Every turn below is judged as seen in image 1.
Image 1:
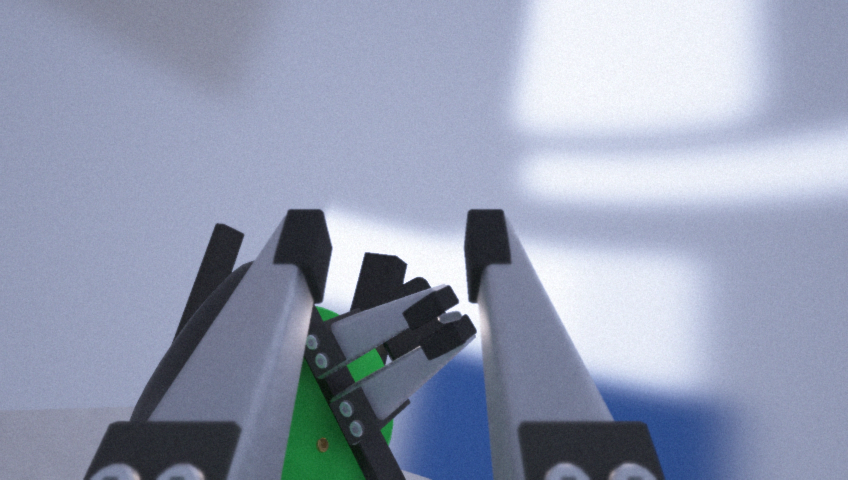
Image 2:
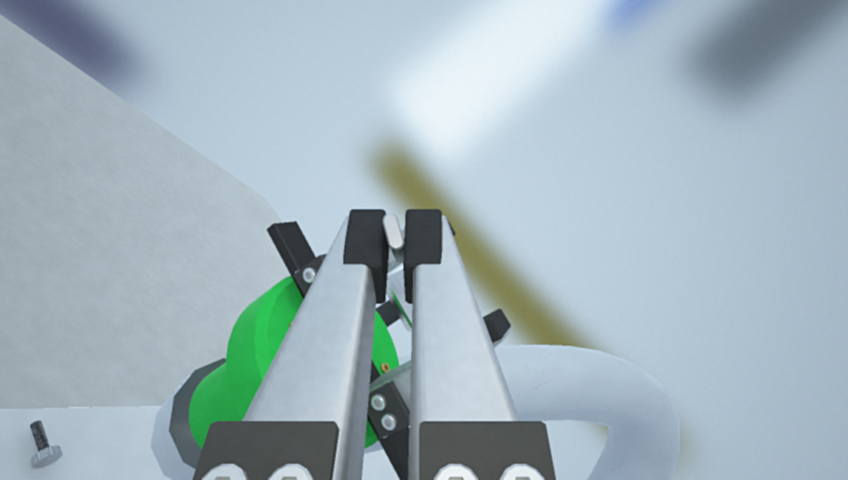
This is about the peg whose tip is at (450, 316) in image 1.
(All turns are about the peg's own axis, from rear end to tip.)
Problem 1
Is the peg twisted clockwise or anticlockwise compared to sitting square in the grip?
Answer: clockwise
